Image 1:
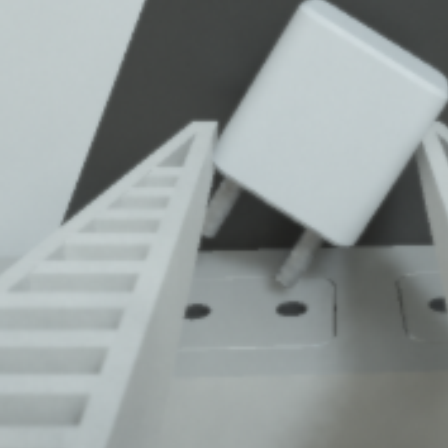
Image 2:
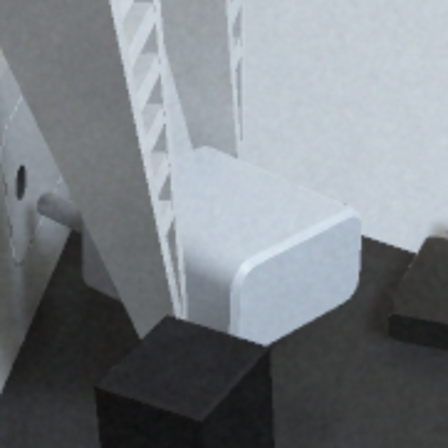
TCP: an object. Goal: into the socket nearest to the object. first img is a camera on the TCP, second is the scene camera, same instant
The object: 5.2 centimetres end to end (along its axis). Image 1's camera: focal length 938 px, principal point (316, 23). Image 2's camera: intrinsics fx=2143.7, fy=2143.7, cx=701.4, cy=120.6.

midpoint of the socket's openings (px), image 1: (243, 310)
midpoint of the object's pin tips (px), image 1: (244, 257)
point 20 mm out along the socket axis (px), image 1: (238, 213)
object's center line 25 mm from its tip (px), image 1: (307, 155)
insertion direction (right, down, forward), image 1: [0.03, 0.98, 0.18]
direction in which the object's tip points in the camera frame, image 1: [-0.51, 0.84, 0.18]
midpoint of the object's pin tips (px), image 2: (84, 184)
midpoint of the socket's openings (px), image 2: (35, 153)
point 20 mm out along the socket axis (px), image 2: (148, 160)
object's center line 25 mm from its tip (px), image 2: (186, 231)
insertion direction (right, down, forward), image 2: [-1.00, -0.06, -0.04]
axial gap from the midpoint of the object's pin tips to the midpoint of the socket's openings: 8 mm
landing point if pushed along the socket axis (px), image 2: (38, 182)
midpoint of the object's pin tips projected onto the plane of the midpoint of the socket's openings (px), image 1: (245, 295)

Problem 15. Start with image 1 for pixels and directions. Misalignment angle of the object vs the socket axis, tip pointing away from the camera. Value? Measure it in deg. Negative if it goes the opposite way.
+6

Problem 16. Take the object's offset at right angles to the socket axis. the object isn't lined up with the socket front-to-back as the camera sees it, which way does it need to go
forward, toward the camera

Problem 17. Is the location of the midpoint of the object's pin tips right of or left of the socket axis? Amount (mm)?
1 mm right

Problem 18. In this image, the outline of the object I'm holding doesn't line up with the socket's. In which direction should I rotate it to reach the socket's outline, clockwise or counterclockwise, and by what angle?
Counterclockwise, 8°.

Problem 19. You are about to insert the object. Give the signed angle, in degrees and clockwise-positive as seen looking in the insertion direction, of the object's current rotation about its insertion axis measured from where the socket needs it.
+8°

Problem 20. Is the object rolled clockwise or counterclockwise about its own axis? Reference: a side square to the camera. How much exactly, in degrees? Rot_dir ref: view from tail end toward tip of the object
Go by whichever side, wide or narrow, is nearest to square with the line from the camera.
2° counterclockwise

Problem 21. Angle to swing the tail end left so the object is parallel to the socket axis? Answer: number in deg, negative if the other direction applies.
+32

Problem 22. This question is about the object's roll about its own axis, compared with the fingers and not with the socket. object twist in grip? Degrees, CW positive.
+9°

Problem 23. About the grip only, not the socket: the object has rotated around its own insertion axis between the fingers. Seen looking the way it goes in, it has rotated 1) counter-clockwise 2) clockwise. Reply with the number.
2

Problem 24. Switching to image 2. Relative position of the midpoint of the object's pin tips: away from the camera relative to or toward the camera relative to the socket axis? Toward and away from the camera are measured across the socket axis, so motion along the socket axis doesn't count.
away

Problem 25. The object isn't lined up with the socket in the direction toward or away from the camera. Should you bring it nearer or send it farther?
Nearer
